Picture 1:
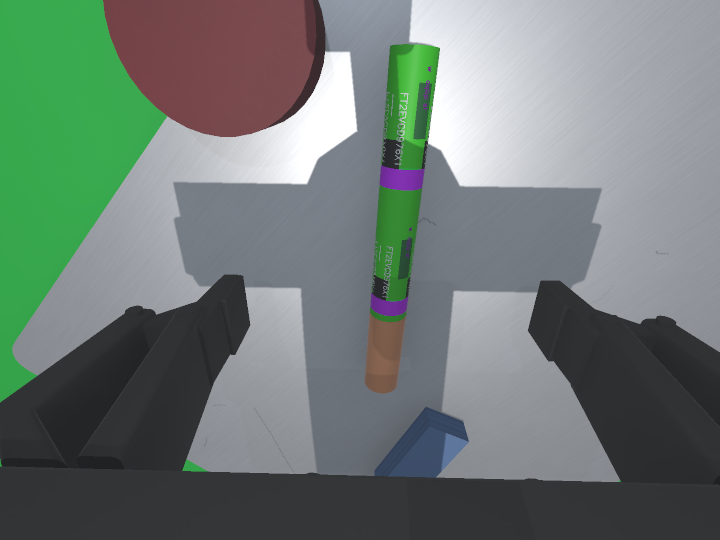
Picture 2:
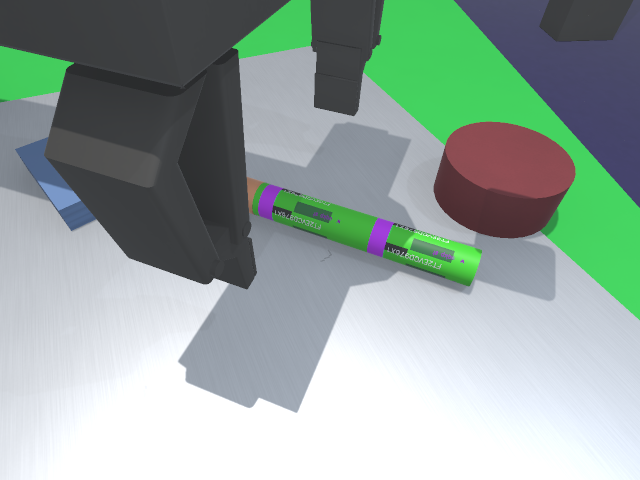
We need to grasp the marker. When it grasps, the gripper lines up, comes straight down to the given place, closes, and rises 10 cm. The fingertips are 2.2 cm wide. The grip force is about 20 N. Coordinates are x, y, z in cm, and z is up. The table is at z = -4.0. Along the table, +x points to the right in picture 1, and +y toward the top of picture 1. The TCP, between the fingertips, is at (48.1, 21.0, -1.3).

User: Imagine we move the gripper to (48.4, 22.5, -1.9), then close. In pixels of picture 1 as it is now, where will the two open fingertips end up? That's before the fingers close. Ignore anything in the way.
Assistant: (255, 259) and (543, 264)

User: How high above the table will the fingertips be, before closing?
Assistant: 2.1 cm

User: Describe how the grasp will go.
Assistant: The fingers miss it, and close on air.

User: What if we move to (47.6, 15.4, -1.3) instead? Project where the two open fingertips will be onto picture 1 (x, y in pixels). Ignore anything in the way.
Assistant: (254, 409) and (496, 415)

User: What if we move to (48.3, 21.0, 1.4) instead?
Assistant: (230, 344) and (577, 351)

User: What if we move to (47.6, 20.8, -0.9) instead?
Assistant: (233, 311) and (525, 317)

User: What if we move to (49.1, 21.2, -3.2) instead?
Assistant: (284, 274) and (538, 279)

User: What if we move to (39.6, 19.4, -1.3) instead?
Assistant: (42, 333) and (309, 339)
